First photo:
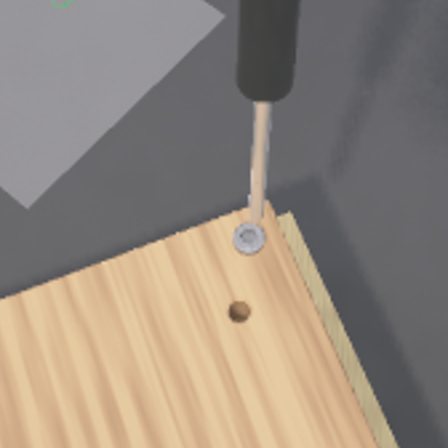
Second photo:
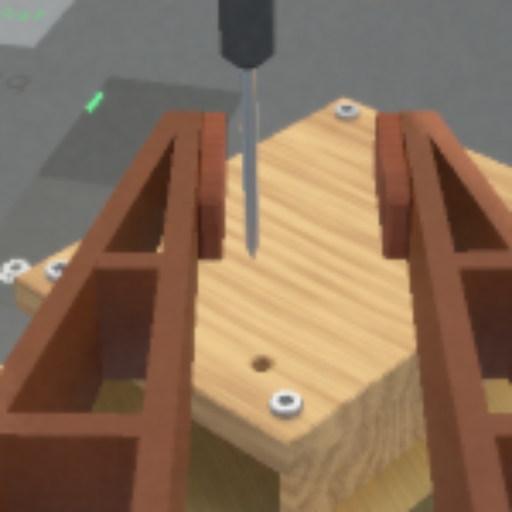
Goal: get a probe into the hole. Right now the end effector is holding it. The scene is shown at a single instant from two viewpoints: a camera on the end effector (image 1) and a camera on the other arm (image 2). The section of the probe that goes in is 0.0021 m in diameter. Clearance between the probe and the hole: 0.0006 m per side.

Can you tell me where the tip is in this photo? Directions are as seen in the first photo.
(255, 225)
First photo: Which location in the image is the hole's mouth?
(239, 310)
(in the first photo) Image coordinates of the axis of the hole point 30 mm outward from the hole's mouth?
(235, 215)
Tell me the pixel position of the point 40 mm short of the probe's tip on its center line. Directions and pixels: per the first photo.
(266, 48)
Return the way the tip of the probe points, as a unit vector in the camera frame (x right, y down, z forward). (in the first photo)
[-0.05, 0.70, 0.71]
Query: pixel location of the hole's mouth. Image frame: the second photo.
(261, 363)
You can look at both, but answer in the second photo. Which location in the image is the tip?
(252, 260)
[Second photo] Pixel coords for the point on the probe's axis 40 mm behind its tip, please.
(246, 8)
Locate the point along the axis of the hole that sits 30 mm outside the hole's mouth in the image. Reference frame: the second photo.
(260, 192)
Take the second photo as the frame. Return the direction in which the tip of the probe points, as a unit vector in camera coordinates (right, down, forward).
[0.02, 0.83, 0.56]
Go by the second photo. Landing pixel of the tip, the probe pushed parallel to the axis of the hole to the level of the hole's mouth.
(254, 378)
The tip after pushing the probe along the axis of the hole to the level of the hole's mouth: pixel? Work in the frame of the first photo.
(256, 291)
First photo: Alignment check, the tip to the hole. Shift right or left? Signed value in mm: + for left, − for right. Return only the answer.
+3
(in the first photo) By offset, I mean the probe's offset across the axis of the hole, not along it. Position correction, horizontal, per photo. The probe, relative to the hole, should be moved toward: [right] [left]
Left
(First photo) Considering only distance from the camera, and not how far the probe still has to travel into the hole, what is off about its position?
It is too far from the camera
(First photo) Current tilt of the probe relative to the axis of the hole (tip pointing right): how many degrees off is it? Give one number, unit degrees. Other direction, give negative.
-2
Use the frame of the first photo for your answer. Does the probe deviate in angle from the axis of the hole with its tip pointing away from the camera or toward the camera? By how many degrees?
toward, 4 degrees
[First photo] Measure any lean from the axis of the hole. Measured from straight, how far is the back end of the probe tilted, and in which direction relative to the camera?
4°, away from the camera
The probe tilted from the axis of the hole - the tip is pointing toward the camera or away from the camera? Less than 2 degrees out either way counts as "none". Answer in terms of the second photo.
away
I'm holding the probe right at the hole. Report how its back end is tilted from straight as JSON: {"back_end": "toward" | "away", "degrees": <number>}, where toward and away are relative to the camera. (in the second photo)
{"back_end": "toward", "degrees": 4}
